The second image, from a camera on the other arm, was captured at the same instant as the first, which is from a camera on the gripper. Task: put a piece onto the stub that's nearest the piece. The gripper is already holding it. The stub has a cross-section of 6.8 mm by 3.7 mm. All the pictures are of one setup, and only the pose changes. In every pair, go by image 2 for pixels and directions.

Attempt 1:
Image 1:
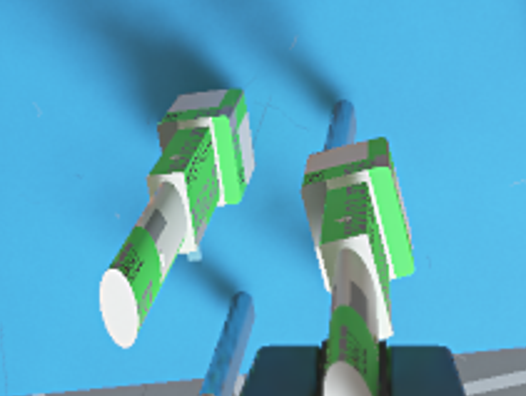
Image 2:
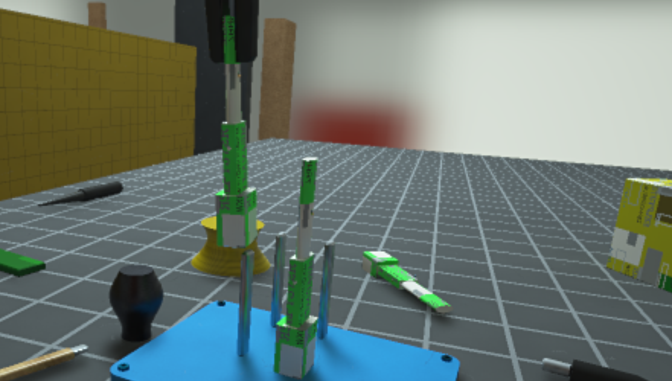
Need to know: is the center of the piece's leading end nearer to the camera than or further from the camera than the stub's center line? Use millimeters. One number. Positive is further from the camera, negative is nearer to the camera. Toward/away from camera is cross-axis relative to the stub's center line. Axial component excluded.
1.8
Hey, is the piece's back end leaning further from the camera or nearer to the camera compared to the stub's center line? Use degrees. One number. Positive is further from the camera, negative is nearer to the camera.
-2
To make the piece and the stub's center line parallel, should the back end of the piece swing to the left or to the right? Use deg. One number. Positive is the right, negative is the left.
4
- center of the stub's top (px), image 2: (248, 250)
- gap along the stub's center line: 3.1 mm

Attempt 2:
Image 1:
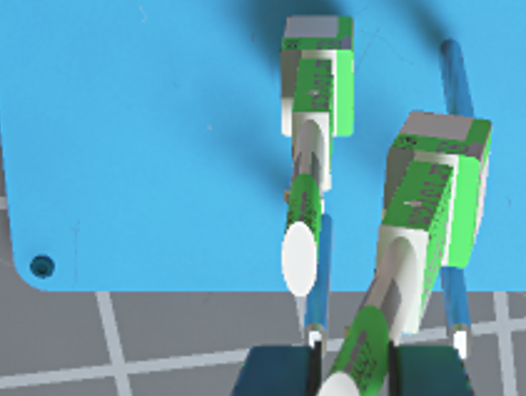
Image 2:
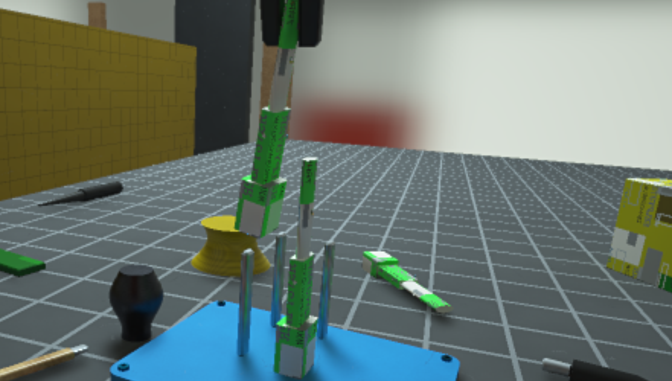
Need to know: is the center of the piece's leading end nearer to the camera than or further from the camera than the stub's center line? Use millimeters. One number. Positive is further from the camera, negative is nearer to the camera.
-2.4
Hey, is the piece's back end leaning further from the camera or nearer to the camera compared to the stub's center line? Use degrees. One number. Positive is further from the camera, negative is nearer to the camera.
-9
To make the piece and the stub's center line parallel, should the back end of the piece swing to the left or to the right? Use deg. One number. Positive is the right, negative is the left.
-6
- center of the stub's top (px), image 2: (248, 250)
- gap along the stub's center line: 9.8 mm

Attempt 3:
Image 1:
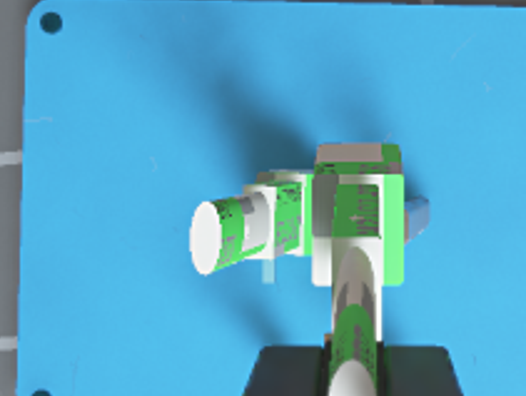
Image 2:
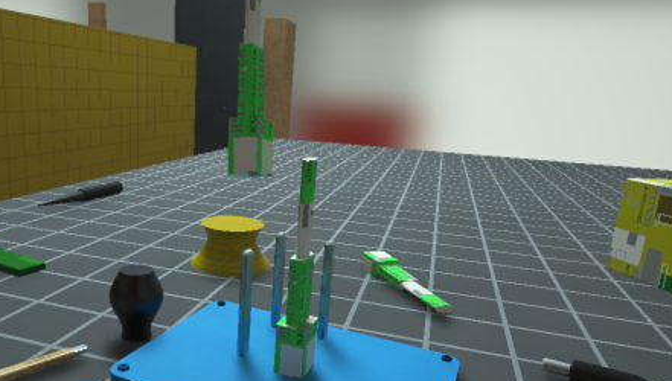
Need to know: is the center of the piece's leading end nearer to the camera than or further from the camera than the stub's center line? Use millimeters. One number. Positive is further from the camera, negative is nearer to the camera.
-7.1
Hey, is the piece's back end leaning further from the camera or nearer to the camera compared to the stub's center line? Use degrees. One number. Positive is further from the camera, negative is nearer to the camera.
13
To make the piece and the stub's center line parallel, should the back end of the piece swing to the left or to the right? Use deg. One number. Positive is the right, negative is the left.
2
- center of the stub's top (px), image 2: (248, 250)
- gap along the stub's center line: 31.1 mm

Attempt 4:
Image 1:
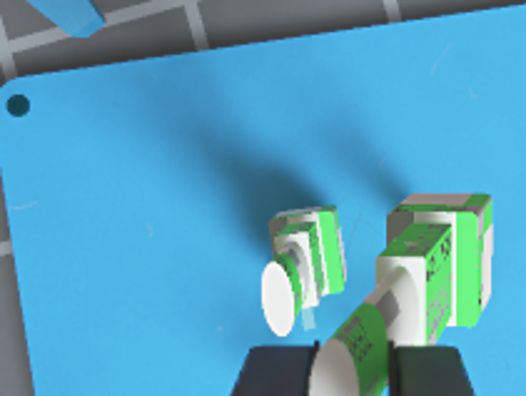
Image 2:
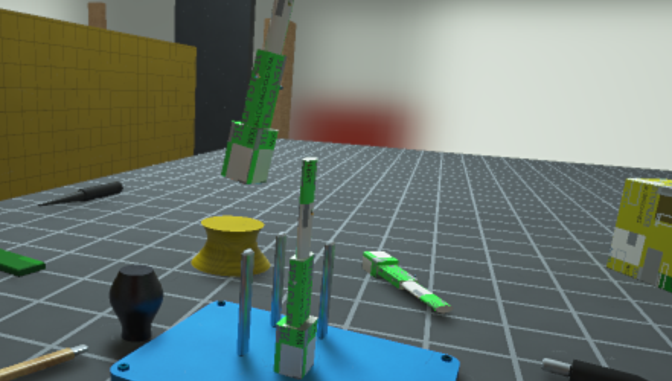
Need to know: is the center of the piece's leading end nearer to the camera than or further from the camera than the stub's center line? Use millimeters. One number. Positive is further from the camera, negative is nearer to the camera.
-2.2
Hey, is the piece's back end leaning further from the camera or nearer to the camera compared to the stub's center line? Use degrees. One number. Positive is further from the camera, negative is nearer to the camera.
-2
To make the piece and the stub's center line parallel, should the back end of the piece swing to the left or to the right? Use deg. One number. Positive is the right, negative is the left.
-10
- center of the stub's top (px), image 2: (248, 250)
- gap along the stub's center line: 28.8 mm

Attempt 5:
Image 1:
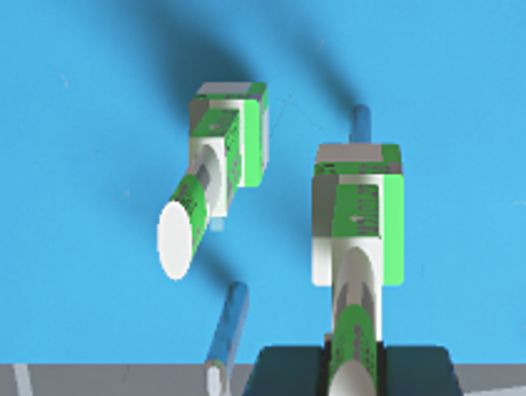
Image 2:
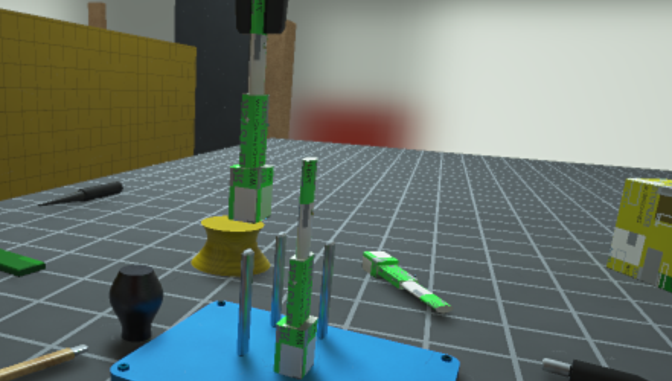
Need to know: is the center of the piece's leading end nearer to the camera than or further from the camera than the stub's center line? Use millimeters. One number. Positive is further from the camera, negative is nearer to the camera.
0.0
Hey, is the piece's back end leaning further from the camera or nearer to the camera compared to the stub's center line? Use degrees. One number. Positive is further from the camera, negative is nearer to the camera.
0
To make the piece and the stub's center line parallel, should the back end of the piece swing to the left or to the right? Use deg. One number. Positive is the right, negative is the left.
0
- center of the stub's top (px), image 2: (248, 250)
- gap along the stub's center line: 13.3 mm

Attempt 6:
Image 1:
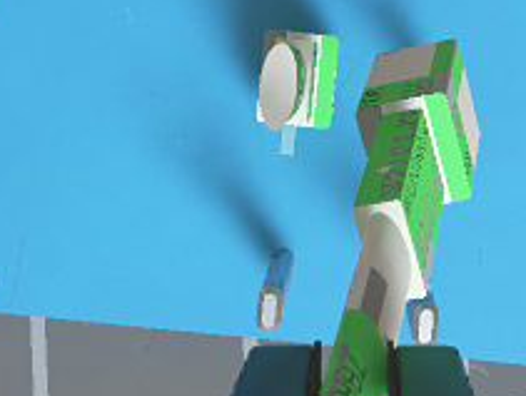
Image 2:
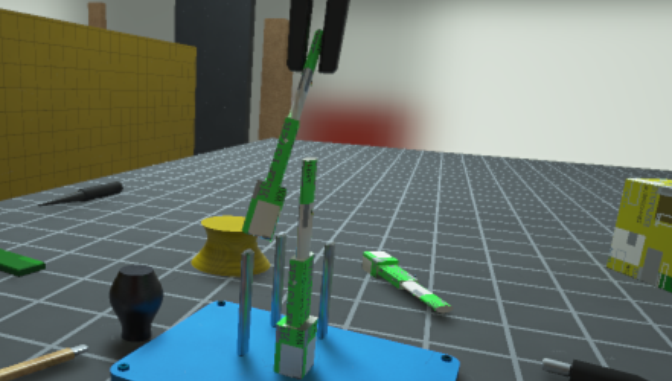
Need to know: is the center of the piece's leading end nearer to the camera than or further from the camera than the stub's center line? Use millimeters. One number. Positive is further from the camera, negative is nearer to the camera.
-1.8
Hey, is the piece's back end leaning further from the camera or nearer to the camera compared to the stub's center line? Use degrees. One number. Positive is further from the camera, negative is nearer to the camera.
17
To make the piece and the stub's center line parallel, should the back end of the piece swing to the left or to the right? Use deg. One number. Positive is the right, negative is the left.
-14
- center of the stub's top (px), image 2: (248, 250)
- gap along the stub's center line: 6.6 mm
